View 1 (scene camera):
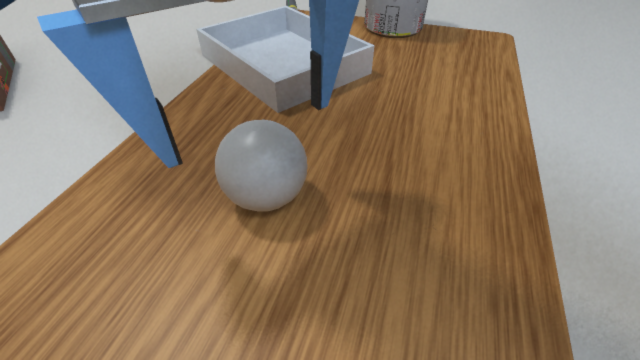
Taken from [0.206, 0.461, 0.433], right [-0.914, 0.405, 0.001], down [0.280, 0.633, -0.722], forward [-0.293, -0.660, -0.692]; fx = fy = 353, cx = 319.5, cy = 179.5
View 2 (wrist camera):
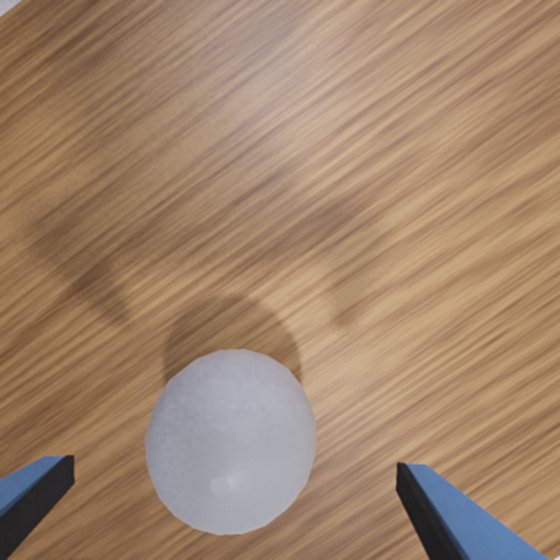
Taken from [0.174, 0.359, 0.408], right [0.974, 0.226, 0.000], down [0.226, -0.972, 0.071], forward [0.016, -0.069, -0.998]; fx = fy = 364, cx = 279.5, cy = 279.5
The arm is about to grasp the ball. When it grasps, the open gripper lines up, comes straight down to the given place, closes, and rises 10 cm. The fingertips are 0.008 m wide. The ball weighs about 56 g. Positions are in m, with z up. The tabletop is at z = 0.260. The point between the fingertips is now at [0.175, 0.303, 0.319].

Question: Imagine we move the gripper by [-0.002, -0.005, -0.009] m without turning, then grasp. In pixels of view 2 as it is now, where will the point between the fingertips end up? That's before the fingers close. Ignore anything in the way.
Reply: [229, 465]

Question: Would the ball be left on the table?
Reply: Yes

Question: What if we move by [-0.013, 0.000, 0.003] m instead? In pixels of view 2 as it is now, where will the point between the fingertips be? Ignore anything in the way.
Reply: [181, 467]
